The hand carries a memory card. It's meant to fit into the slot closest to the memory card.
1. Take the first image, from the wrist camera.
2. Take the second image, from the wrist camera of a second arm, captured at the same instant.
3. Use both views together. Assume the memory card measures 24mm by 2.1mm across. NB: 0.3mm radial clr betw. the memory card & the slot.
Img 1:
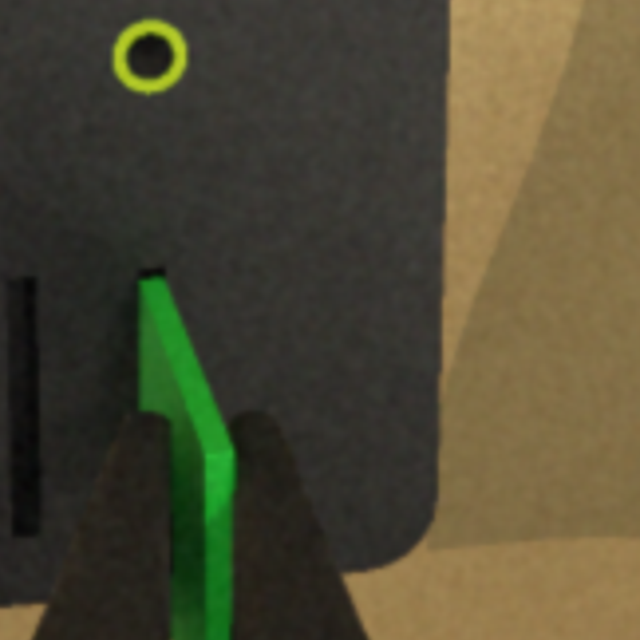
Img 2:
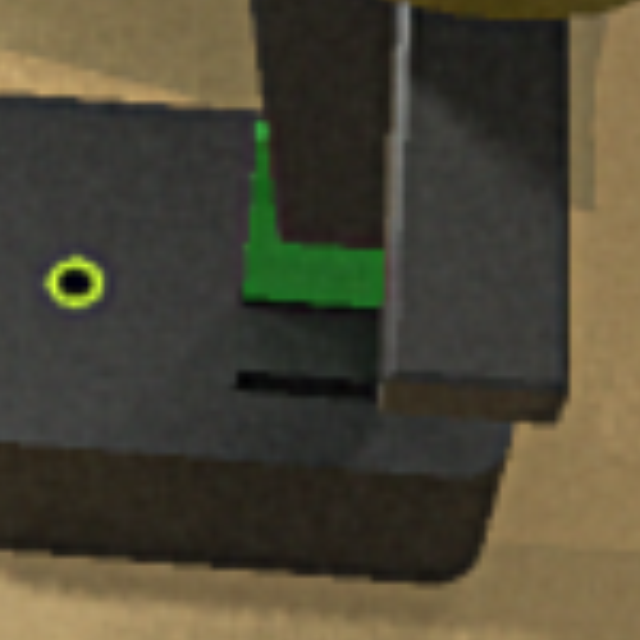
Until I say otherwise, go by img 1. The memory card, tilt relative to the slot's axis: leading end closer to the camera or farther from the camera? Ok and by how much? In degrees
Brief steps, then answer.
If it were straight, the memory card would be seen about 28° from end-on
It's seen about 28° from end-on
Its back end leans 28 - 28 = 0°
Answer: 0°
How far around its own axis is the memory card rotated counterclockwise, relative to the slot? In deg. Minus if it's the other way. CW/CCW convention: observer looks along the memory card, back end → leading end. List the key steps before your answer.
Across its leading end, its midline runs from [139, 407] to [163, 405]
Matched to the slot, that would run from [139, 407] to [163, 405]
So it's rolled about 0°
Answer: 0
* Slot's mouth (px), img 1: [151, 398]
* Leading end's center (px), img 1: [151, 406]
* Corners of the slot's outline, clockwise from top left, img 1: [135, 269], [166, 267], [167, 524], [137, 526]
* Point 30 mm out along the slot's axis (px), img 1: [214, 578]
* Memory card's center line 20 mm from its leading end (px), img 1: [191, 522]
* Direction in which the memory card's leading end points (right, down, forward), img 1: [-0.18, -0.21, 0.96]
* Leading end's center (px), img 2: [348, 298]
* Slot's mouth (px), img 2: [347, 303]
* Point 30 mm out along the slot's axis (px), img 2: [369, 154]
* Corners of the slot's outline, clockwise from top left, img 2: [241, 285], [454, 301], [454, 321], [240, 305]
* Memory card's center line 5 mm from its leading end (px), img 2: [351, 275]
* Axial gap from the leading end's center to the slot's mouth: 1.5 mm
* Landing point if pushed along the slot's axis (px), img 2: [347, 305]
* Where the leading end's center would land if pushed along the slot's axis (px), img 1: [148, 398]
